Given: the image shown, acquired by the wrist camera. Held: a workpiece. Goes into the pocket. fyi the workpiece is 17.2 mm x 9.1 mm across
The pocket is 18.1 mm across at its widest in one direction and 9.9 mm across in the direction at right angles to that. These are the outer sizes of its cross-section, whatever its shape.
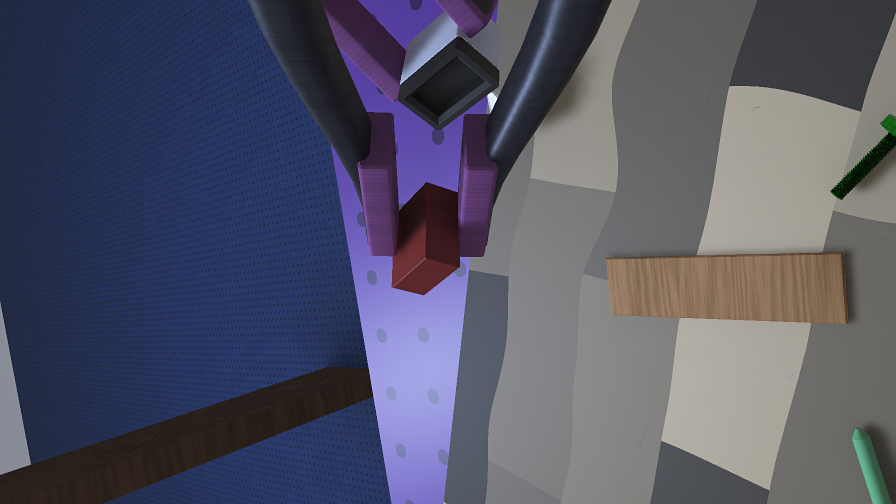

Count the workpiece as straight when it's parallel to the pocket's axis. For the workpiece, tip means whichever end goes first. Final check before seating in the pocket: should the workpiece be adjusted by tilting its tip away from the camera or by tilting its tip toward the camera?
It should be adjusted by tilting its tip 7° away from the camera.
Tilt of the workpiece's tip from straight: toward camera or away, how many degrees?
Toward, 7°
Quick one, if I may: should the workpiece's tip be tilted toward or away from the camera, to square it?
Away
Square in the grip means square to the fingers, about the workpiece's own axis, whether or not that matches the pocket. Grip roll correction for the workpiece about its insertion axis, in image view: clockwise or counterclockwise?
counterclockwise
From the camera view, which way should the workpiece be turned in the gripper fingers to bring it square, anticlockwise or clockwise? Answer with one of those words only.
anticlockwise
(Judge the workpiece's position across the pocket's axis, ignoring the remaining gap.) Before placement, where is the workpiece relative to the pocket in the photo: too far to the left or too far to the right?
It's too far to the left.
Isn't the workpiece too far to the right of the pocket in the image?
No
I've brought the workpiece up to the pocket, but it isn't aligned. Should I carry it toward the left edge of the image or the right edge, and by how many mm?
The right edge, 2 mm
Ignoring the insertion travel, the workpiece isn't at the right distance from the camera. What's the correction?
Bring it closer to the camera.
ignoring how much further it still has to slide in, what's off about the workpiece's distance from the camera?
it's too far
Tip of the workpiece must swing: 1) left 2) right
2
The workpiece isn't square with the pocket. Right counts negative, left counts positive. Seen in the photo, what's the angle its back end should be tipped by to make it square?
6°
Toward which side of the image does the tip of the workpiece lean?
Left
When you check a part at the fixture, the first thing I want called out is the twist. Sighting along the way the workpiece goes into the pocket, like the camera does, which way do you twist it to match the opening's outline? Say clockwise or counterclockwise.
clockwise
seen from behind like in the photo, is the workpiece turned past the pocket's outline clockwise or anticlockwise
anticlockwise
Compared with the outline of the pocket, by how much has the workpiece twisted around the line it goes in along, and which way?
Anticlockwise, 13°.
